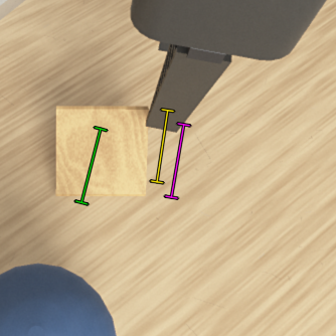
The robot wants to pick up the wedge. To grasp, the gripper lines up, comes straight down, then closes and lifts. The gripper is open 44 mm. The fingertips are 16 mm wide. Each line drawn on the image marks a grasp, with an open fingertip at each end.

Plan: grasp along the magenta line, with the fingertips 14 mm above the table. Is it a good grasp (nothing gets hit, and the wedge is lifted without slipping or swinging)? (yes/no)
no
